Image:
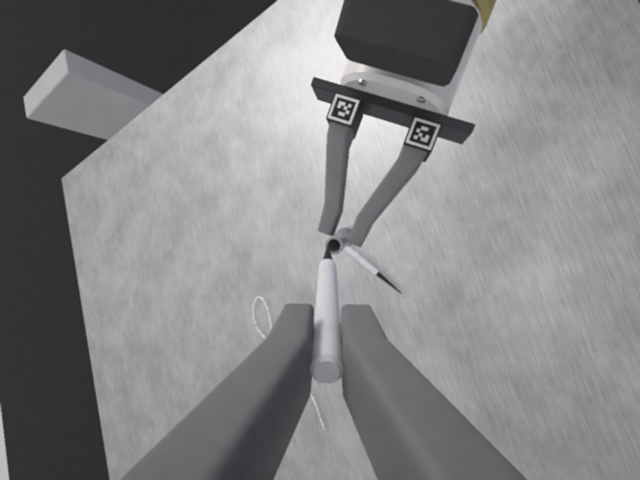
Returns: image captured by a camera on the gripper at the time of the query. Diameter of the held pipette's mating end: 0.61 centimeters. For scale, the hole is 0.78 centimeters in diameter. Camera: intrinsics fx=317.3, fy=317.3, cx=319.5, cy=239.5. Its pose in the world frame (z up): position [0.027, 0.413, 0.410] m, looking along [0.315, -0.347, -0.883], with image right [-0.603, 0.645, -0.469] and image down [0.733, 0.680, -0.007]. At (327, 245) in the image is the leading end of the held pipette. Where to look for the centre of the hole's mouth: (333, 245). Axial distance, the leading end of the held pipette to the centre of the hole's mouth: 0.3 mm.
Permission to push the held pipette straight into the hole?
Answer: No. Tilt the held pipette's rear end 12 degrees left and 6 degrees up in the image, pivoting on its tip. Move the held pipette 3.6 mm right. Then push it straight in.
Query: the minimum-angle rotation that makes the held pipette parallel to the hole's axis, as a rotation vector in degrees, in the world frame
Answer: [13, 3, 0]
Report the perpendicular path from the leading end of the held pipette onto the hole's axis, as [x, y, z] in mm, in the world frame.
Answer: [-2.3, 2.7, -0.9]
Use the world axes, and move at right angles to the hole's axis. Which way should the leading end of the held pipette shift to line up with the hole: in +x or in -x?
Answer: -x
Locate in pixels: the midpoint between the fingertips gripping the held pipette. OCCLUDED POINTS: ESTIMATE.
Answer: (327, 331)
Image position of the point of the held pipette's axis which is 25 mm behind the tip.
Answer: (327, 257)
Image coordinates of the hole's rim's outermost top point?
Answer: (333, 238)
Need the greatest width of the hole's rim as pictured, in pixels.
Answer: 13 px
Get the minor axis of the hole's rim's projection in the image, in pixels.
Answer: 13 px
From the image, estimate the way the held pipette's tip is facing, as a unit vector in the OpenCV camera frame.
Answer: [0.03, -0.24, 0.97]
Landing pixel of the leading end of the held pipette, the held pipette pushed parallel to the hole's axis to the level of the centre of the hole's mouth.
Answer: (328, 245)
